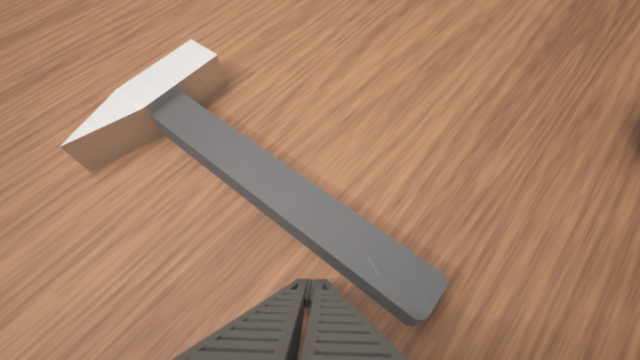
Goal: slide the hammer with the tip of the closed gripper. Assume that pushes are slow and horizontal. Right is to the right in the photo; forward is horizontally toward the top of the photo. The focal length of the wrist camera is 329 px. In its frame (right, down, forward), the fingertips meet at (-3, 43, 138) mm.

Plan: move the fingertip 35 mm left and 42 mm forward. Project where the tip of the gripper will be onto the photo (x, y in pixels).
(242, 196)

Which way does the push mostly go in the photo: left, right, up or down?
up

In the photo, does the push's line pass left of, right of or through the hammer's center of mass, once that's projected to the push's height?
Through it

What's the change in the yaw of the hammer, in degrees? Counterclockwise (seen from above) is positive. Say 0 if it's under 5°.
0

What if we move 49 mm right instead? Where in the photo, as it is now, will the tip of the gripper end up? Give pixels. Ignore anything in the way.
(431, 282)
